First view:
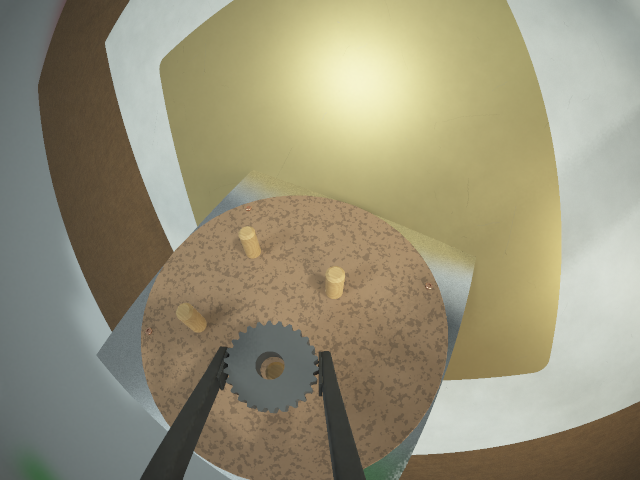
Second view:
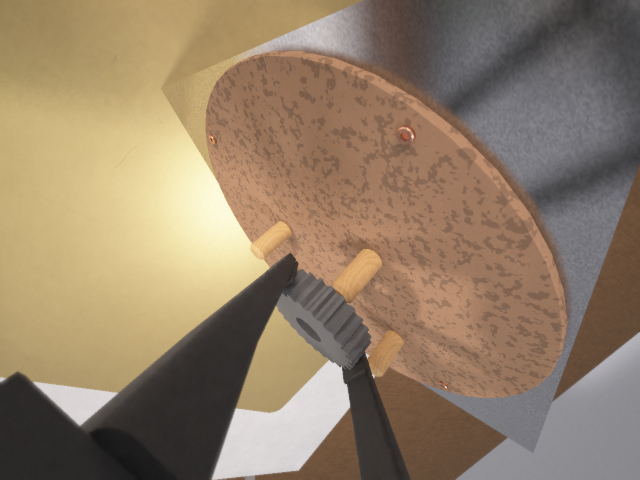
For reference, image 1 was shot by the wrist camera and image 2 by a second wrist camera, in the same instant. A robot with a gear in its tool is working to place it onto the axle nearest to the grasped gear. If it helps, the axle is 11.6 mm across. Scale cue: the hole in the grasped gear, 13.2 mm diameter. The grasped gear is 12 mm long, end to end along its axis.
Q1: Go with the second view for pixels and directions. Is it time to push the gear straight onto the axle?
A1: Yes. It's lined up and straight, so guide it straight on.
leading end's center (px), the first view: (274, 369)
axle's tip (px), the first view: (275, 372)
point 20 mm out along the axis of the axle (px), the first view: (269, 364)
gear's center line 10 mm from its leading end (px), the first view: (270, 366)
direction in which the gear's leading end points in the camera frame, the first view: [0.01, 0.59, 0.81]
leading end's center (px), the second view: (327, 307)
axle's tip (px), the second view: (338, 296)
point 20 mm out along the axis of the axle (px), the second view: (306, 332)
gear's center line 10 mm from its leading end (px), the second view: (311, 326)
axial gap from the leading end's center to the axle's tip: 7 mm
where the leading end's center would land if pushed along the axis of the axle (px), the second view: (338, 295)
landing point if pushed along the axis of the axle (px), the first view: (276, 372)
